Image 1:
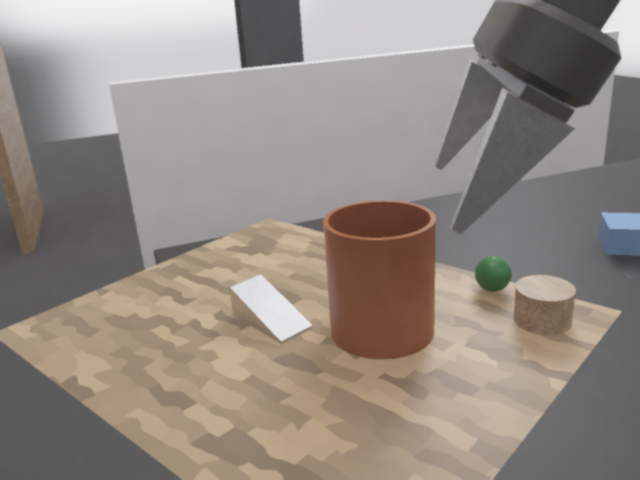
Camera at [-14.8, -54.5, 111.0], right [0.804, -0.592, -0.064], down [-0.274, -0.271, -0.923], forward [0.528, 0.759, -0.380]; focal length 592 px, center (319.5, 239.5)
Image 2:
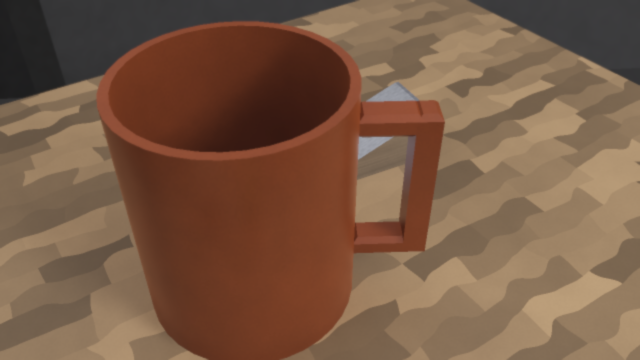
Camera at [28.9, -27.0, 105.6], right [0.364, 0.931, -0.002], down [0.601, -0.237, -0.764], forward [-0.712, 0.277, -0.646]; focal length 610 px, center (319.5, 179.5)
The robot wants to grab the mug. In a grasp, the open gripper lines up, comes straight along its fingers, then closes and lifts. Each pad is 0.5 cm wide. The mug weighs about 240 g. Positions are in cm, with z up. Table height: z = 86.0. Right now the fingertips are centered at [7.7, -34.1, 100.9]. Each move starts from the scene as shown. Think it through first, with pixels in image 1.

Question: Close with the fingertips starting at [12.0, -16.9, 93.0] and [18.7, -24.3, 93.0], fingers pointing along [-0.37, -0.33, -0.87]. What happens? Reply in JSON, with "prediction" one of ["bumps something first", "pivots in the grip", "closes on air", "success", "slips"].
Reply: Open fingertips: [324, 228] and [446, 230]
Their height above the table: 7.0 cm
Way in: clear.
The fingers overlap it by 1.6 cm from their tips.
Width at the pads: 3.4 cm
Once gripped, the pads press on it head-on.
Weight: about 240 g
Center of mass: [377, 281]
The pads can hold that.
Answer: {"prediction": "success"}

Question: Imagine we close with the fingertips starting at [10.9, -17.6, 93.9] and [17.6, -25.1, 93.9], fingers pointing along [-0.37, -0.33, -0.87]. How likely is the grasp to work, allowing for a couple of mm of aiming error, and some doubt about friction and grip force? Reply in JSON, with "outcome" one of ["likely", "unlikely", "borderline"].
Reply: Open fingertips: [319, 224] and [445, 225]
Their height above the table: 7.9 cm
Way in: clear.
The fingers overlap it by 2.0 cm from their tips.
Width at the pads: 5.7 cm
Once gripped, the pads press on it head-on.
Weight: about 240 g
Center of mass: [377, 281]
The pads can hold that.
Answer: {"outcome": "likely"}

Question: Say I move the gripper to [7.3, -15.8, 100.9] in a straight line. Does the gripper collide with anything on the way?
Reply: Path of the gripper's tip: [445, 194] to [261, 144]
Height above the table: 14.9 cm to 14.9 cm
Nothing is in the way.
Answer: No.

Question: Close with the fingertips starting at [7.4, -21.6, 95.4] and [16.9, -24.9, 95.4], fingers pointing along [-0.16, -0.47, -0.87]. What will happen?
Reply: Open fingertips: [311, 231] and [436, 209]
Their height above the table: 9.4 cm
Way in: clear.
The fingers overlap it by 0.3 cm from their tips.
Width at the pads: 8.0 cm
Once gripped, the pads press on it head-on.
Weight: about 240 g
Center of mass: [377, 281]
The pads can hold that.
Answer: It's held firmly, and lifts cleanly.

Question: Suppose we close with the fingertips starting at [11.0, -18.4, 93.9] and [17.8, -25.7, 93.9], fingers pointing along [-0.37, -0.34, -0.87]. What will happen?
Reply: Open fingertips: [325, 226] and [452, 227]
Their height above the table: 7.9 cm
Way in: clear.
The fingers overlap it by 2.1 cm from their tips.
Width at the pads: 6.4 cm
Once gripped, the pads press on it head-on.
Weight: about 240 g
Center of mass: [377, 281]
The pads can hold that.
Answer: It's held firmly, and lifts cleanly.

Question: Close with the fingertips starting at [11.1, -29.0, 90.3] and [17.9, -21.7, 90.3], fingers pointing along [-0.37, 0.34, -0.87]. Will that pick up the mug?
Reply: Open fingertips: [422, 313] and [416, 254]
Their height above the table: 4.3 cm
Way in: clear.
The fingers overlap it by 2.8 cm from their tips.
They meet a corner or a slope.
That's too steep for friction to hold.
Answer: No
